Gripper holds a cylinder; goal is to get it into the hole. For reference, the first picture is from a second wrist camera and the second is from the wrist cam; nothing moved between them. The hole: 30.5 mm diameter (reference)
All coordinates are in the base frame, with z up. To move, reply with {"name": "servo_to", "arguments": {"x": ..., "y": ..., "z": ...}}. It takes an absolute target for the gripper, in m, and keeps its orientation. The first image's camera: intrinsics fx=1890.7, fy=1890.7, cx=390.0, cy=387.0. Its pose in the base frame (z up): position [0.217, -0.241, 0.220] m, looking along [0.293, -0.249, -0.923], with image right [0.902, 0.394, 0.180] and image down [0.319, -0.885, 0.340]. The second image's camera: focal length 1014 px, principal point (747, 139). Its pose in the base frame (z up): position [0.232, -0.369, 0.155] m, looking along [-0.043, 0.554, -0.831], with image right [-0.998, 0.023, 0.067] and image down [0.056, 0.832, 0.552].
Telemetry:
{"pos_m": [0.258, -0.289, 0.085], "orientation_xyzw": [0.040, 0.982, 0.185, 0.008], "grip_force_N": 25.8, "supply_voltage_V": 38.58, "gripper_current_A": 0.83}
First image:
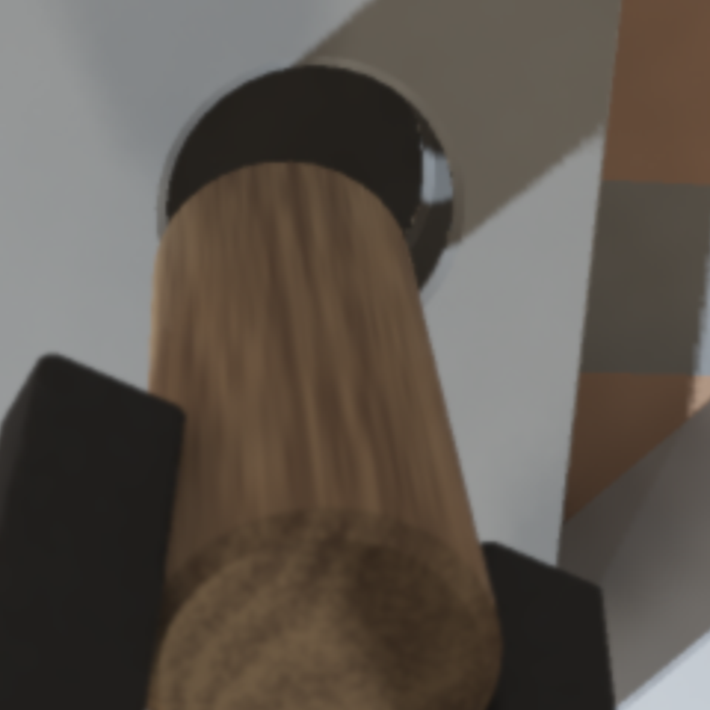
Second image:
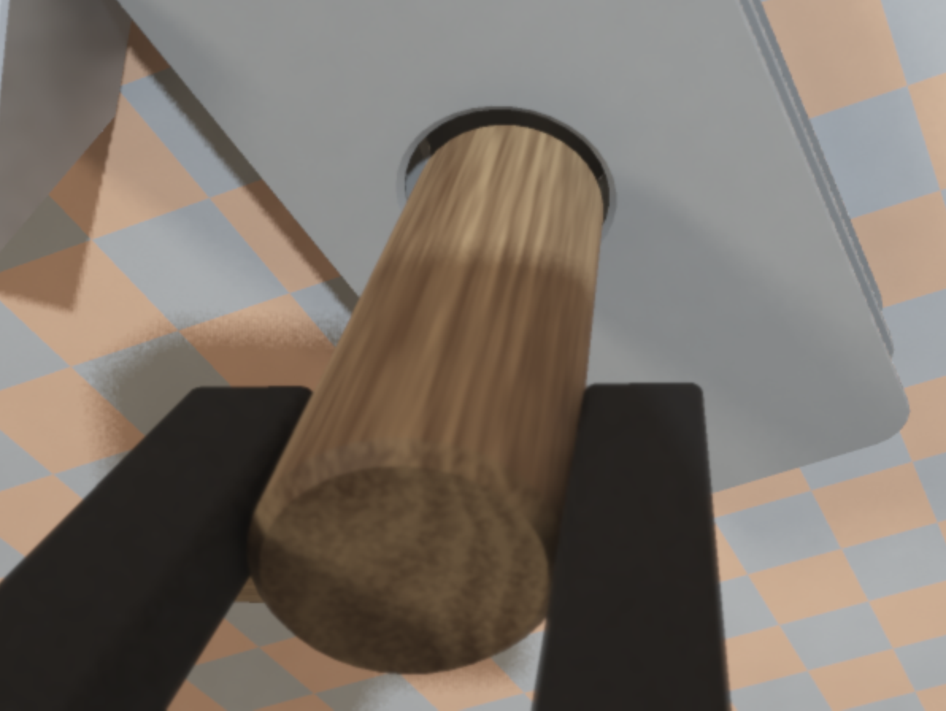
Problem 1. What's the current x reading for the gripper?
0.258

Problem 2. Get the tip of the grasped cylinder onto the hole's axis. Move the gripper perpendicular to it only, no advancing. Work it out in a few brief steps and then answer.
Now at [0.258, -0.289, 0.085]
Move by [0.003, 0.005, 0.000]
x: 0.258 + 0.003 = 0.261
y: -0.289 + 0.005 = -0.284
z: 0.085 + 0.000 = 0.085
Final answer: {"name": "servo_to", "arguments": {"x": 0.261, "y": -0.284, "z": 0.085}}

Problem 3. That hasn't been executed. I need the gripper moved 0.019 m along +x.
{"name": "servo_to", "arguments": {"x": 0.277, "y": -0.289, "z": 0.085}}
